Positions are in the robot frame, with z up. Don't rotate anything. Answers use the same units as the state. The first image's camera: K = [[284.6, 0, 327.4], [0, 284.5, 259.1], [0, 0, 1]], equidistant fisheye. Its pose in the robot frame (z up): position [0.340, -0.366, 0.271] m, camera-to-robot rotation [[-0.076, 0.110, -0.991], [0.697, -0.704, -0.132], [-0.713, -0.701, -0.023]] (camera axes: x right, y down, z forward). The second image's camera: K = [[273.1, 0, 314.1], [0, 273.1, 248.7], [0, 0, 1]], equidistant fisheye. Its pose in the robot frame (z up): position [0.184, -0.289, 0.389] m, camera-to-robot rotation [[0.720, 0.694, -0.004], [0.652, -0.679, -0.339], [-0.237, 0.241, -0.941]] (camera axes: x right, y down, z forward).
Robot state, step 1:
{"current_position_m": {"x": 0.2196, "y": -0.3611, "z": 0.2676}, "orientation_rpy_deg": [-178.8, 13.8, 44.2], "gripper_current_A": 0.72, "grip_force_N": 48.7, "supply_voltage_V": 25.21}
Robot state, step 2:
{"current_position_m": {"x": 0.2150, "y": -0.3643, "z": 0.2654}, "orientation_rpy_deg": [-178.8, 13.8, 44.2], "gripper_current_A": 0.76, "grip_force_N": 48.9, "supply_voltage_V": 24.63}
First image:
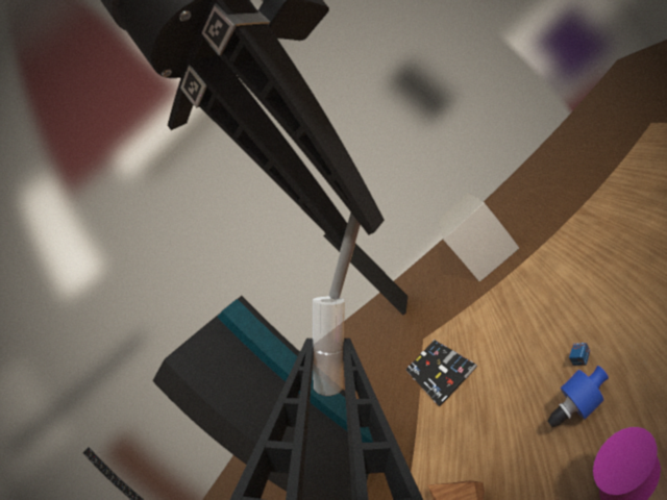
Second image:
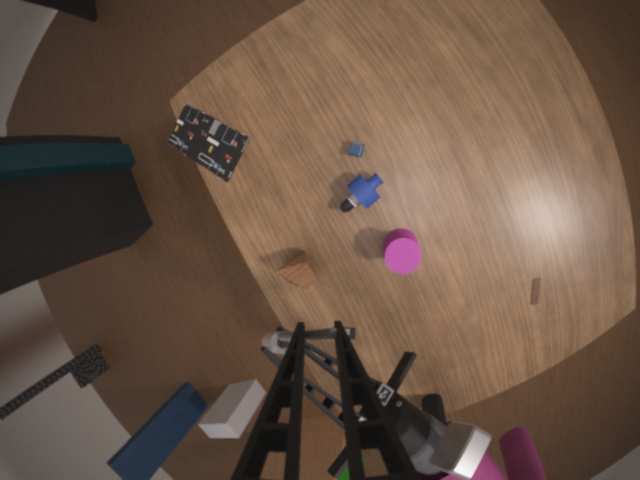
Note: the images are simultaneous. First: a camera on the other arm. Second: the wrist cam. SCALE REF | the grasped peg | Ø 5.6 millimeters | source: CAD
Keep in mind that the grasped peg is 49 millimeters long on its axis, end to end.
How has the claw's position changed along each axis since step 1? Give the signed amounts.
{"x": -0.0046, "y": -0.0032, "z": -0.0022}
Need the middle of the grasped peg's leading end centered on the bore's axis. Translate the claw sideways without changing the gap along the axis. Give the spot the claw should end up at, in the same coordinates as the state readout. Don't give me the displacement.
{"x": 0.2180, "y": -0.3660, "z": 0.2671}
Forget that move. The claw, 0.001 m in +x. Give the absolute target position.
{"x": 0.2160, "y": -0.3643, "z": 0.2654}
